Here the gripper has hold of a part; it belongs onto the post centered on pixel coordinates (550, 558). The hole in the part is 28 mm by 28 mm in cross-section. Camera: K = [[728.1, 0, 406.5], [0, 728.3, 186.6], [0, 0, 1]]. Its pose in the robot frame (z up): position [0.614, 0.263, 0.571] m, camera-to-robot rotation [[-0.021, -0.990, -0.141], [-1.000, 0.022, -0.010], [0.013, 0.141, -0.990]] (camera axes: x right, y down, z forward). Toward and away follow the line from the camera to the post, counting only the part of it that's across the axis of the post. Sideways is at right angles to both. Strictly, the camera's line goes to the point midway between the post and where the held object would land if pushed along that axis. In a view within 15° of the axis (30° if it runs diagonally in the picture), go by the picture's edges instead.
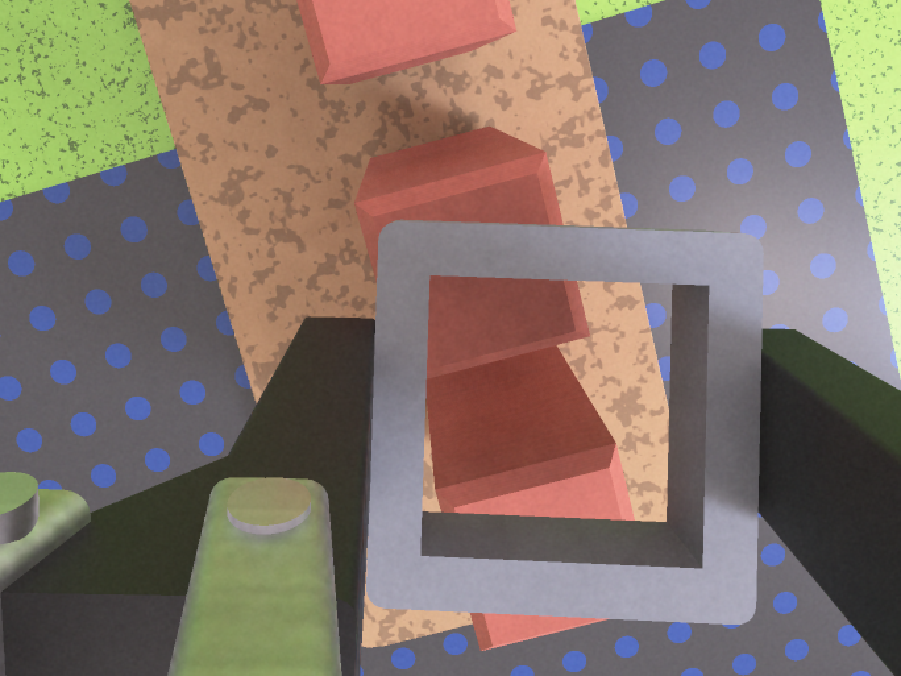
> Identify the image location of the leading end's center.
(546, 393)

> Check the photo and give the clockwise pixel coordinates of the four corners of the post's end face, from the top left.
(454, 507), (609, 467), (643, 608), (492, 646)

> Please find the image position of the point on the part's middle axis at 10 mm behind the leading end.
(563, 418)

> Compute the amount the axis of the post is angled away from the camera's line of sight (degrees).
37

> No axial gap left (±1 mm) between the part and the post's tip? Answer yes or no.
No

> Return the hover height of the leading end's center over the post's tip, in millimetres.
11

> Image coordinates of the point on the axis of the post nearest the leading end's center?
(568, 615)

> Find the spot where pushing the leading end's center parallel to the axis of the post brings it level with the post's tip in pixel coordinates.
(530, 358)

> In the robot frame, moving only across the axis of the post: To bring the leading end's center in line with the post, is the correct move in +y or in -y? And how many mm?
3 mm -y

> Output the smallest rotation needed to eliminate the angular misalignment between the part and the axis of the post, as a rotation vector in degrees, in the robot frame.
[2, -10, 0]

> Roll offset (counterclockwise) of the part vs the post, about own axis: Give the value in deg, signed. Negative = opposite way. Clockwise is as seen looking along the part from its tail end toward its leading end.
-17

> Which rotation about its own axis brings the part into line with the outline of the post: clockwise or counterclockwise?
Counterclockwise

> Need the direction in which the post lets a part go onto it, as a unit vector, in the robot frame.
[0.00, 0.00, -1.00]

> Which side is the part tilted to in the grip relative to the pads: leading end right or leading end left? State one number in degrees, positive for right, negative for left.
3

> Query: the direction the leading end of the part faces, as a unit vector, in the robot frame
[-0.17, -0.03, -0.99]

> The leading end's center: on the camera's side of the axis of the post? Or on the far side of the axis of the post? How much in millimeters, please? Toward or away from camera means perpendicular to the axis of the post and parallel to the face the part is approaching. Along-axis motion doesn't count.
28 mm to the camera's side

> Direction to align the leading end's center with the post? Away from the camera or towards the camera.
Away

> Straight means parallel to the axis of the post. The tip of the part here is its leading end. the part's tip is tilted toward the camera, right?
no
